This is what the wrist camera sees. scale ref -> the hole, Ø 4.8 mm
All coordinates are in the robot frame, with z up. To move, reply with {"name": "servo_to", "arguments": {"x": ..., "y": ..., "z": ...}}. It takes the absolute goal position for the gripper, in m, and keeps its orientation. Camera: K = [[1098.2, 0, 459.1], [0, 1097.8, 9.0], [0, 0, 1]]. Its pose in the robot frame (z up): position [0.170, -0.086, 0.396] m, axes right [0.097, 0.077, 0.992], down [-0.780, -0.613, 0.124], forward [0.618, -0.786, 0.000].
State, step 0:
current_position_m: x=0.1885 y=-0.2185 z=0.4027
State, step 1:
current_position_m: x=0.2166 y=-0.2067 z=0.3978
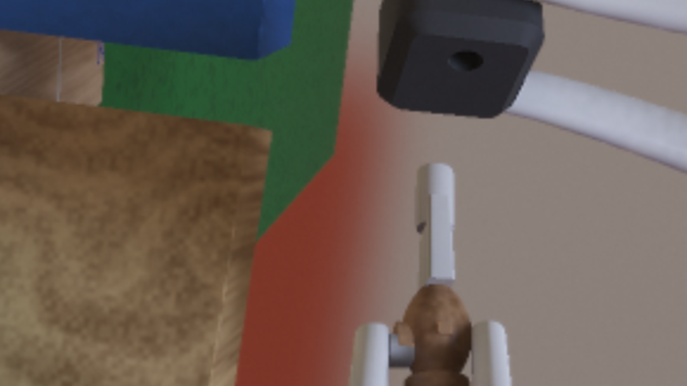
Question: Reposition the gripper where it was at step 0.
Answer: {"name": "servo_to", "arguments": {"x": 0.1885, "y": -0.2185, "z": 0.4027}}

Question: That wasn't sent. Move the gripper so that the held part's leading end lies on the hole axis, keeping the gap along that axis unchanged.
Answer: {"name": "servo_to", "arguments": {"x": 0.2171, "y": -0.2085, "z": 0.4023}}
